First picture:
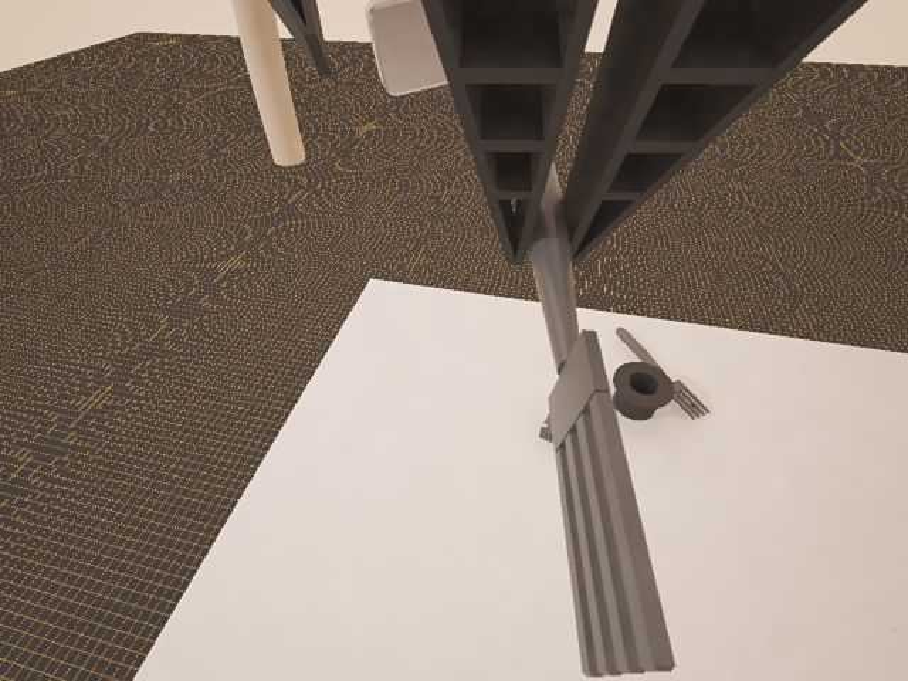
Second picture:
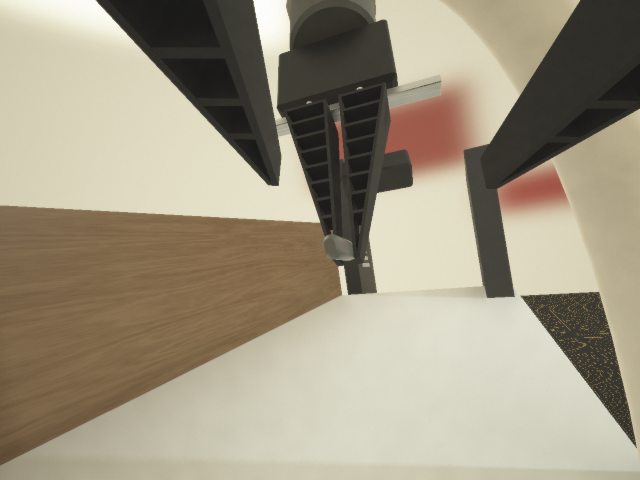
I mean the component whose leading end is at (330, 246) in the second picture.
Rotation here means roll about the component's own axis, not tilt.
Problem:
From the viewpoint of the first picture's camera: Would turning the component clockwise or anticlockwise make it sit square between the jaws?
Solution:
anticlockwise

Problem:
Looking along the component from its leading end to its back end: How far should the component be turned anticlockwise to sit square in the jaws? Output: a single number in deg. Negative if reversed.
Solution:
-6
